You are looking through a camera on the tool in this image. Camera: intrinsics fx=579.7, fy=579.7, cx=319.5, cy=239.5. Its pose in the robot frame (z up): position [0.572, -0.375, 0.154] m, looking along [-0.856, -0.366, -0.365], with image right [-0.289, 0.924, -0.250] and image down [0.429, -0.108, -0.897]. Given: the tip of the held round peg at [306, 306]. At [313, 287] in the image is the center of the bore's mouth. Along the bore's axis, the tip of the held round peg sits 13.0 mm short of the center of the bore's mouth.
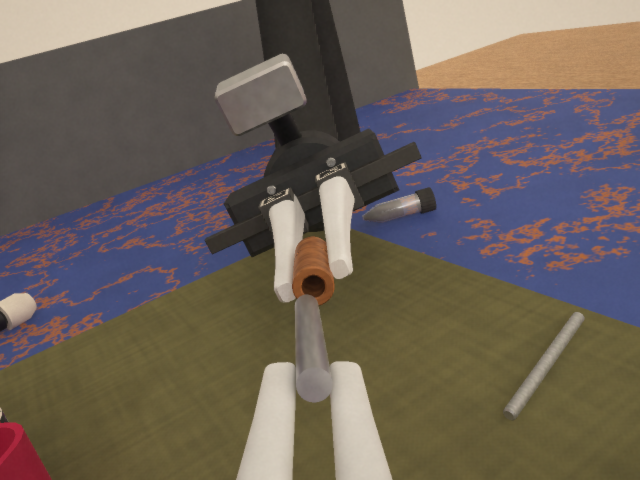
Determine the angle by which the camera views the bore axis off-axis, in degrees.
20°
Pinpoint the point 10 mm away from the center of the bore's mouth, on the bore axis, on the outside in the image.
[313, 299]
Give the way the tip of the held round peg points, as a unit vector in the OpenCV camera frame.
[-0.05, -0.13, 0.99]
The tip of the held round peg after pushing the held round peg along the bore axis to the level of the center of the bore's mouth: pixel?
[306, 289]
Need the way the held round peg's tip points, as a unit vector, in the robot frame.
[-0.89, -0.39, -0.23]
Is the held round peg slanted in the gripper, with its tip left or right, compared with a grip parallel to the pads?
left
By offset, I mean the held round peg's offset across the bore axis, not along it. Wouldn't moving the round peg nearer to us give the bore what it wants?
Yes
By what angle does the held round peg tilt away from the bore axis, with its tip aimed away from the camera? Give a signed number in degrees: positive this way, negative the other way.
8
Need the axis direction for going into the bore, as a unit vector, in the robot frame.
[-0.93, -0.34, -0.11]
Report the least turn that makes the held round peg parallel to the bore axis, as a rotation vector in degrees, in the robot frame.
[-2, 7, -4]
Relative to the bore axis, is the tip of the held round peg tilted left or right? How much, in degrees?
left, 2°
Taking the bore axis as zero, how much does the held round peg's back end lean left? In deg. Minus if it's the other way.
-2
